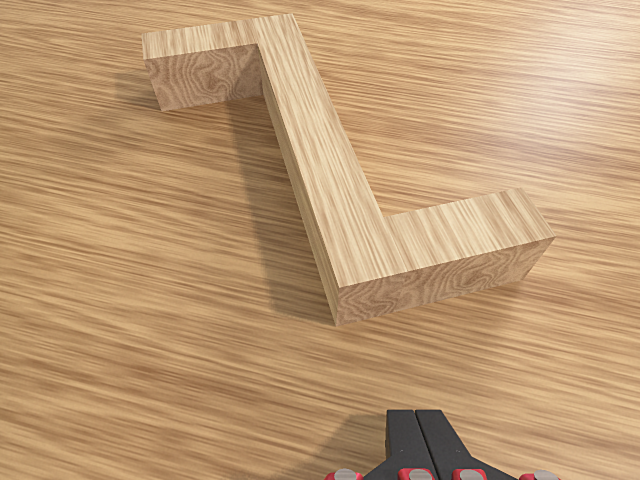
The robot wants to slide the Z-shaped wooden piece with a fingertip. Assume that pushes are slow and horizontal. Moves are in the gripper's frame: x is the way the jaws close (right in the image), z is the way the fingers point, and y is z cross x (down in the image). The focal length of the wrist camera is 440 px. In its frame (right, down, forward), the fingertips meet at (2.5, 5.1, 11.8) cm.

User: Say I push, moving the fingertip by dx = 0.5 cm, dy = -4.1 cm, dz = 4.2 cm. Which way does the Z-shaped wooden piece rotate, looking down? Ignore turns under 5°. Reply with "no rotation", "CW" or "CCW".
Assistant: CCW
